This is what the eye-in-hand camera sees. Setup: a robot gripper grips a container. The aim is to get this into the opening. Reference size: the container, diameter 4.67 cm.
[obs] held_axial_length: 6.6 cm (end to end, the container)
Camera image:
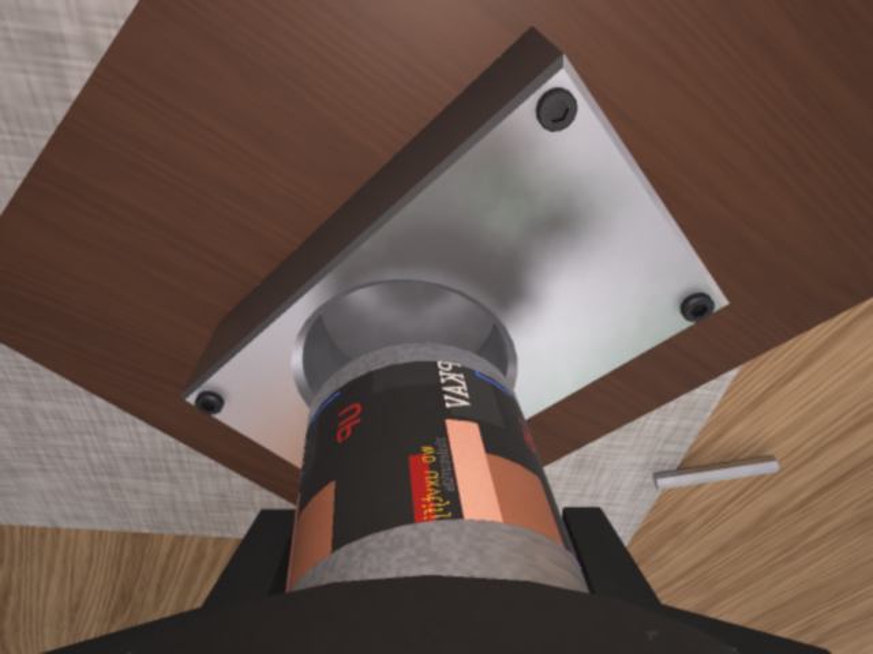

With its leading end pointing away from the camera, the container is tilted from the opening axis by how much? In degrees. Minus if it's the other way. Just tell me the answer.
4
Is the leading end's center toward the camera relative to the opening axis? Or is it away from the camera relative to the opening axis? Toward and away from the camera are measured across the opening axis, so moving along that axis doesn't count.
away
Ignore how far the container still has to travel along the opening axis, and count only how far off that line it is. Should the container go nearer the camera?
Yes
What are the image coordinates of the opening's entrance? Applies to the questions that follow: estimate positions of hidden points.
(405, 375)
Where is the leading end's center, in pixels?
(414, 423)
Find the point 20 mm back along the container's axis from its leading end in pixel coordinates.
(422, 495)
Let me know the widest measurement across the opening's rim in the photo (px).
209
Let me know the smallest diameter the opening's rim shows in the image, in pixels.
155
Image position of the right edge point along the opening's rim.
(507, 379)
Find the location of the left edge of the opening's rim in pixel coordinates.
(300, 371)
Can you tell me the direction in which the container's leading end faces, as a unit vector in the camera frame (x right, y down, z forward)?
[-0.11, -0.56, 0.82]
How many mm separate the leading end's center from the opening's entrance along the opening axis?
9 mm
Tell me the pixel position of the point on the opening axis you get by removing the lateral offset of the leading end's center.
(403, 404)
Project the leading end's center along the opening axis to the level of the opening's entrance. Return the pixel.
(415, 394)
